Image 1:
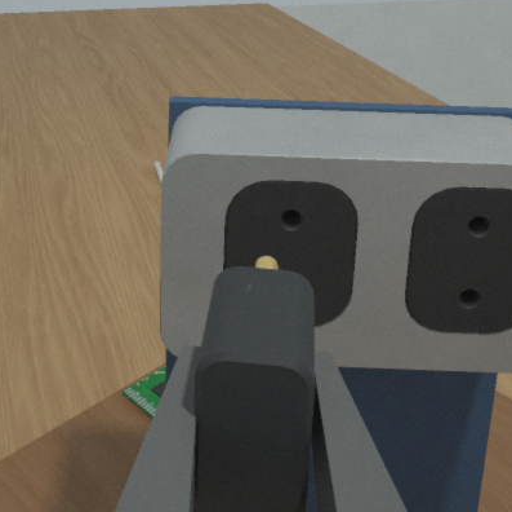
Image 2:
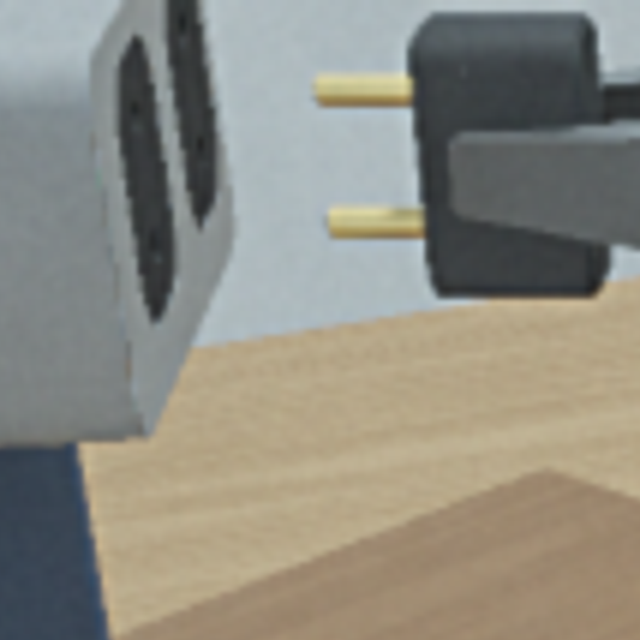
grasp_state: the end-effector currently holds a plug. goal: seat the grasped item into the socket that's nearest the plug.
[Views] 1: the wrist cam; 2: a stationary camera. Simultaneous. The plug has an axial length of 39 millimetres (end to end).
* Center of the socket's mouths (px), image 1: [289, 256]
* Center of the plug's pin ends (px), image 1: [264, 306]
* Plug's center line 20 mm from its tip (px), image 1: [258, 375]
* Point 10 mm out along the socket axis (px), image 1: [292, 280]
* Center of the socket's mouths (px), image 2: [147, 181]
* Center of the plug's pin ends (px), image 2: [322, 157]
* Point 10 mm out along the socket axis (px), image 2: [216, 177]
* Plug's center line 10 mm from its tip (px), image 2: [391, 157]
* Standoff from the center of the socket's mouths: 27 mm
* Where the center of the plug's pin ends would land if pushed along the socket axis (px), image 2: [134, 166]
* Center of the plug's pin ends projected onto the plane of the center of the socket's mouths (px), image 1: [260, 238]
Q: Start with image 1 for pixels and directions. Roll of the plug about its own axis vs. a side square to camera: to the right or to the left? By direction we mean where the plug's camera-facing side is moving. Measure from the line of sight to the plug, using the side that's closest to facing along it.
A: Left
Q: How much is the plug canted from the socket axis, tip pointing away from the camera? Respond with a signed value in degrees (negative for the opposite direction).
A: -1
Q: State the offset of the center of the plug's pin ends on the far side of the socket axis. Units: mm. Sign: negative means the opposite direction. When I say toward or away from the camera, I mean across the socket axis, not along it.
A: -5
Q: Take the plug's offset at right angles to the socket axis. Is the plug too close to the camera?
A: Yes.
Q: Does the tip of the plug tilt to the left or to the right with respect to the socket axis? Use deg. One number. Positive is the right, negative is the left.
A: 5
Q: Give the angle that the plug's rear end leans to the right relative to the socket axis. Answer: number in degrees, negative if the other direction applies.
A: -5
